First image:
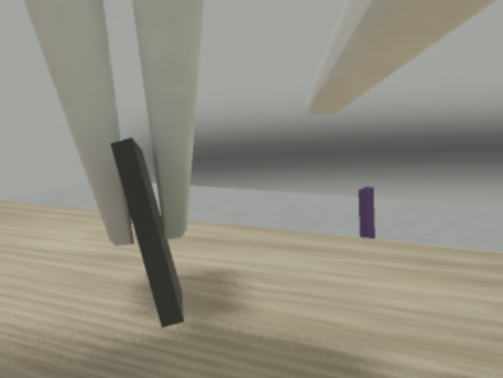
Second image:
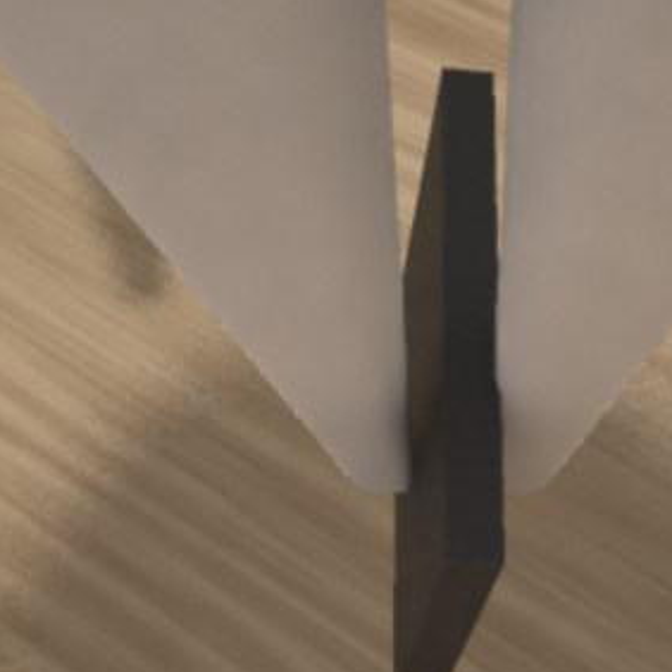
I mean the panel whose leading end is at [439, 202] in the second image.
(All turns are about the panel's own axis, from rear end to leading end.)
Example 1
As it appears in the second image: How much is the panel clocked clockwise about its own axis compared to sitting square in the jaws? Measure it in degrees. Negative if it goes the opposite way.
+8

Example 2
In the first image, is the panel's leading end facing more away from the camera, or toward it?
toward

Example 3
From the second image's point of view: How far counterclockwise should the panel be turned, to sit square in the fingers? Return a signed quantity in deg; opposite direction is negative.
+8
